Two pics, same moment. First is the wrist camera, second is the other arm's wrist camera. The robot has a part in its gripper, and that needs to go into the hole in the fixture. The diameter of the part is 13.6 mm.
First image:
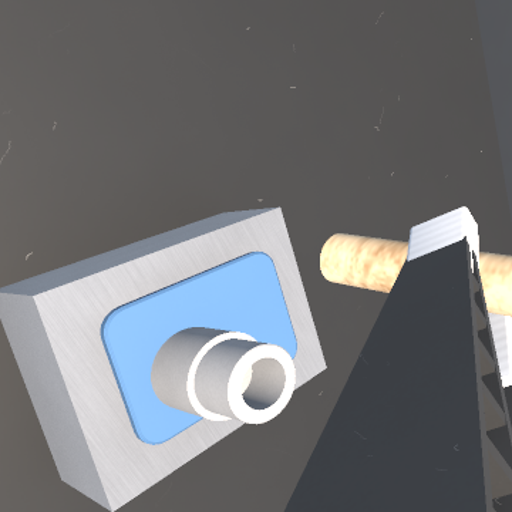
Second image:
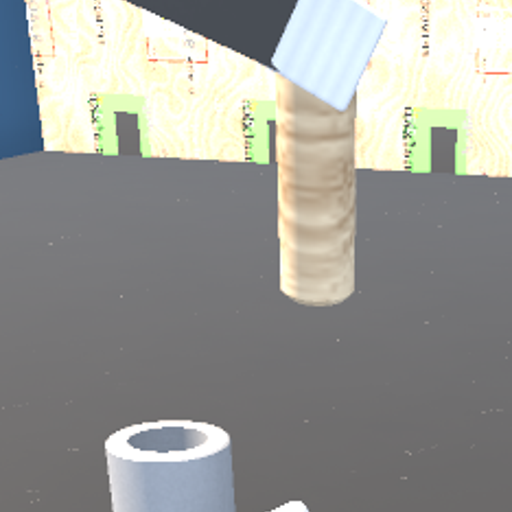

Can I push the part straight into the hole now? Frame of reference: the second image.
No. Swing the part's rear end 10° further from the camera, pivoting on its tip. Move the part 28.4 mm to the left and 22.2 mm nearer to the camera. Then guide it straight in.
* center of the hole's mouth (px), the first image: (264, 383)
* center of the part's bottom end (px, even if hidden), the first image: (334, 257)
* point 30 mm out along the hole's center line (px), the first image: (333, 398)
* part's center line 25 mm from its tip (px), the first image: (405, 268)
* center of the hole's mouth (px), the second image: (168, 439)
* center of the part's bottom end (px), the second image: (317, 294)
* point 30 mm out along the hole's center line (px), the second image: (151, 262)
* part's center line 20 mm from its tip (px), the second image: (316, 183)
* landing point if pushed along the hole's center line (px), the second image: (320, 398)
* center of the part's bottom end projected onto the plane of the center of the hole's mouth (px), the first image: (291, 257)

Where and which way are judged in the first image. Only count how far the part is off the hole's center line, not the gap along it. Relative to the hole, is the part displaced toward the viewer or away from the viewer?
Away from the viewer

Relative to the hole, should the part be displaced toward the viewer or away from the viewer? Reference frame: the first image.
Toward the viewer
